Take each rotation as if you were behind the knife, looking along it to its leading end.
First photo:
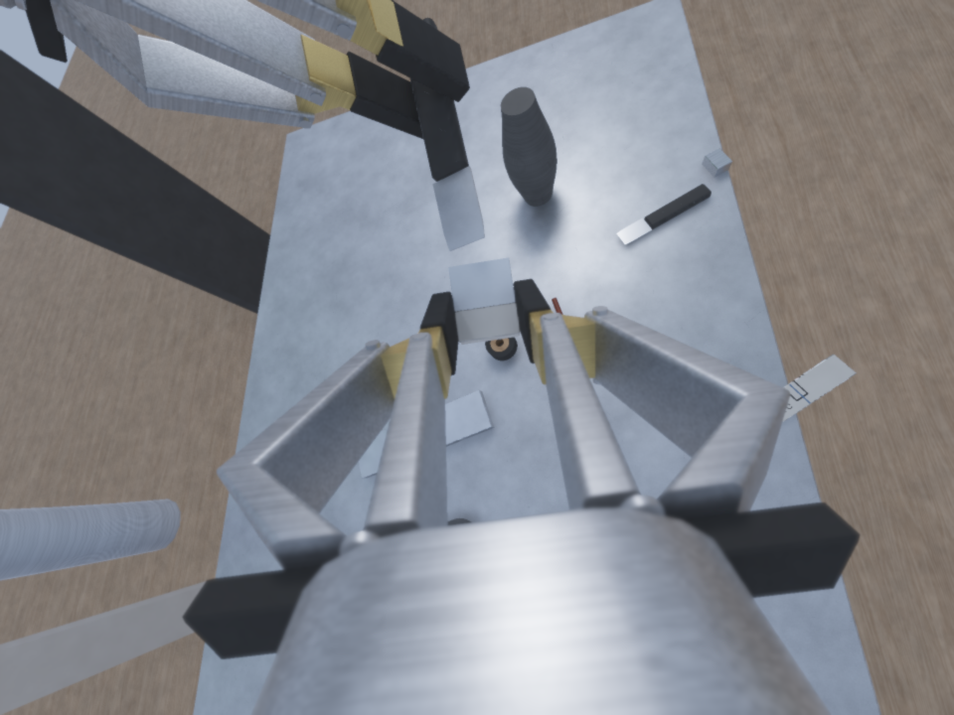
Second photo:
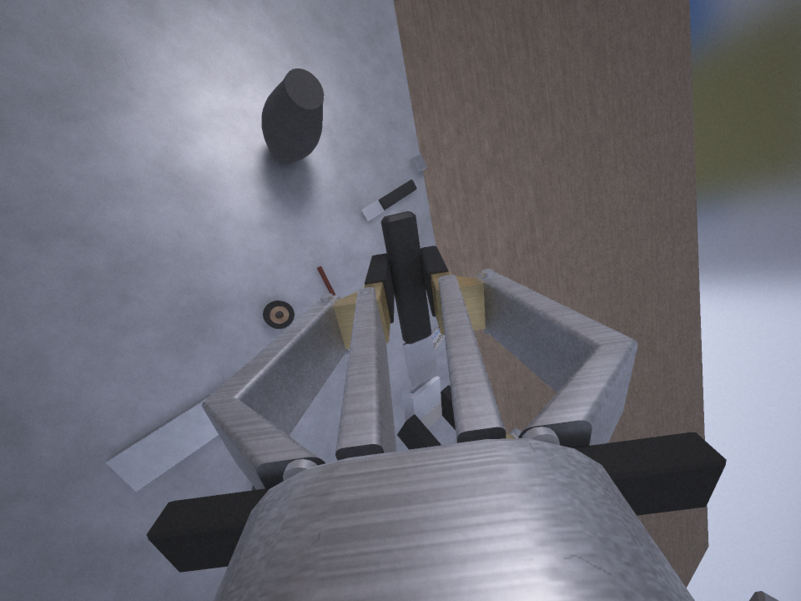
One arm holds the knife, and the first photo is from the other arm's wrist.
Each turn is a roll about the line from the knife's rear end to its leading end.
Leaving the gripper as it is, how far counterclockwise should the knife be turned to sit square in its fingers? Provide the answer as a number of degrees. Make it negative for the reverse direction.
-25
